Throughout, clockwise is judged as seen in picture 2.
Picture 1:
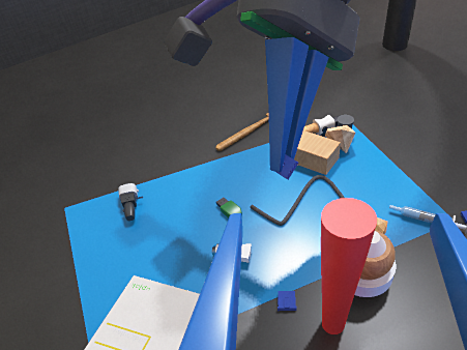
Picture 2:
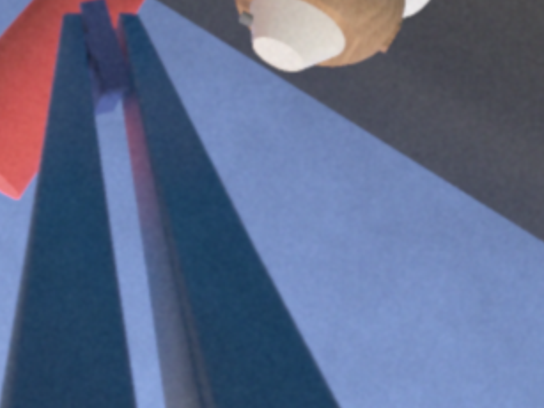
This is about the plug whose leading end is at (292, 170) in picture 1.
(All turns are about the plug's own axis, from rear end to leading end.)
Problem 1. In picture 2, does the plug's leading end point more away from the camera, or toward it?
away
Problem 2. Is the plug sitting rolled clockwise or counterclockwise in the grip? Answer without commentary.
counterclockwise
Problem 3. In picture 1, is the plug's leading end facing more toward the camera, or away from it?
toward
